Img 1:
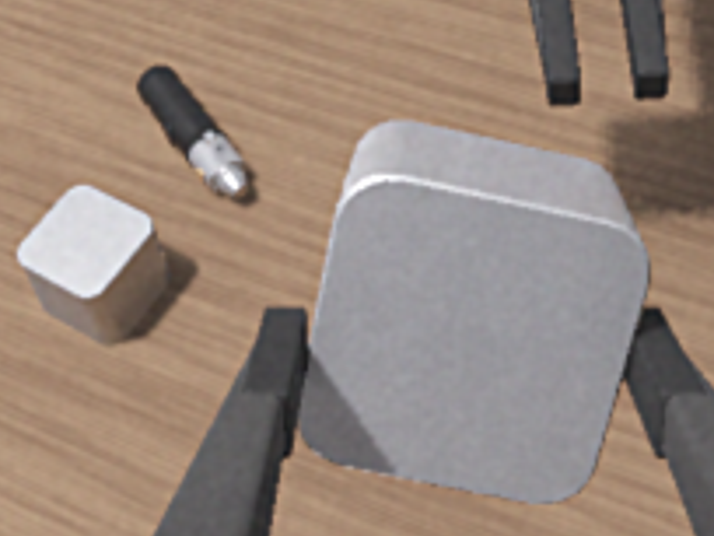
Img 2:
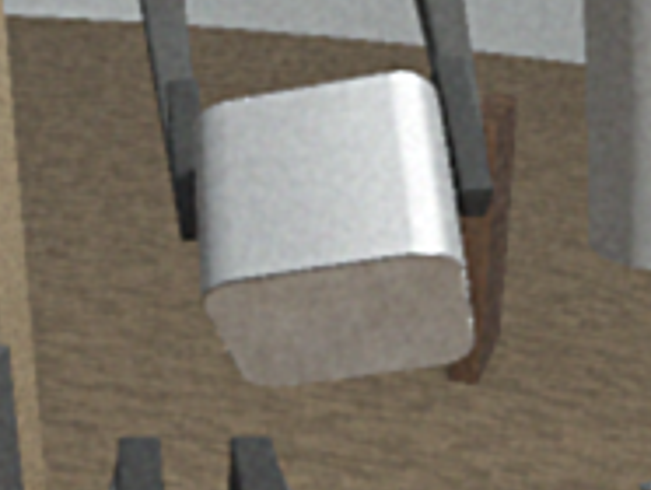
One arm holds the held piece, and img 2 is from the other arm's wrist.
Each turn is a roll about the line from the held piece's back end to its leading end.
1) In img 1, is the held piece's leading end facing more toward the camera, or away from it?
Away
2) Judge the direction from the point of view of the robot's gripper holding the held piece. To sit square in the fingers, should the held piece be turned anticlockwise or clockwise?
Anticlockwise
